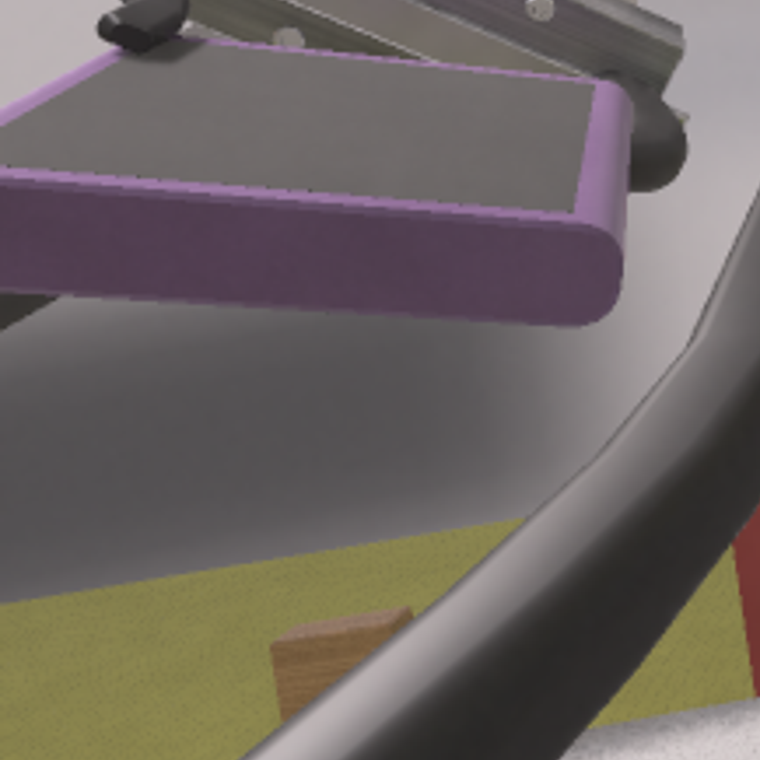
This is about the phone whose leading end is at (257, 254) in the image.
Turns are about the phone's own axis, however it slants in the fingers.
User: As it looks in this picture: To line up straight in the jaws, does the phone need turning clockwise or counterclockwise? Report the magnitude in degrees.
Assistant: clockwise, 18°
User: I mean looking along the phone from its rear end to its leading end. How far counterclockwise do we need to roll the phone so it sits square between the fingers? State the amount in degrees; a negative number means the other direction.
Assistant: 18
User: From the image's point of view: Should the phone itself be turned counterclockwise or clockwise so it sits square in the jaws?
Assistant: clockwise
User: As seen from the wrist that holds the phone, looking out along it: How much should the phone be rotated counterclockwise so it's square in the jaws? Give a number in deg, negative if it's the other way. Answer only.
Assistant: 18
